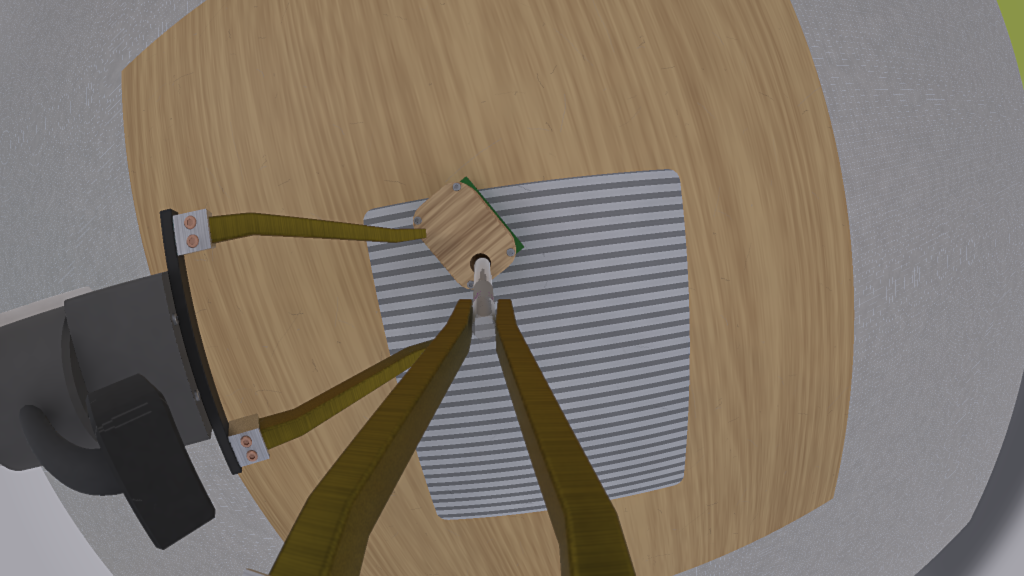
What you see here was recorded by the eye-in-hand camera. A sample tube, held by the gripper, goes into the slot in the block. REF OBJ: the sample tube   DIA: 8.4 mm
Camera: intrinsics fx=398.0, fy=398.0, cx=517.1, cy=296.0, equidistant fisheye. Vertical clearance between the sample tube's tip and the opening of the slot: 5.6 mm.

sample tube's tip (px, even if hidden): (482, 265)
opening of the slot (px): (480, 263)
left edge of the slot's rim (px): (469, 263)
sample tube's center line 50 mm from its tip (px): (483, 293)
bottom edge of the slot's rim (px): (480, 274)
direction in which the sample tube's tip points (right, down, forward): [-0.09, -0.32, 0.94]
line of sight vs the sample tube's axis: 14.0 degrees
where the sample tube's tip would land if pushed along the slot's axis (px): (483, 263)

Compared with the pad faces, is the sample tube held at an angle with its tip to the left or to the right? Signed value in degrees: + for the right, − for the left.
-5.3

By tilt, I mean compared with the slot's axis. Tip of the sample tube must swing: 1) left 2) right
2

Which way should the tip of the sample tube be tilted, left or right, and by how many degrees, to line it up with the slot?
Right, 3.7 degrees

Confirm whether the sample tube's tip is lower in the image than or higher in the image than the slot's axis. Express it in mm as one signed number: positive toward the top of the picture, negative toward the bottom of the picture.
0.1

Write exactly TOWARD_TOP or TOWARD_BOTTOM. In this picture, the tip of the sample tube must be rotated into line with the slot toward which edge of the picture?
TOWARD_BOTTOM

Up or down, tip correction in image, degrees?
Down 6.2°
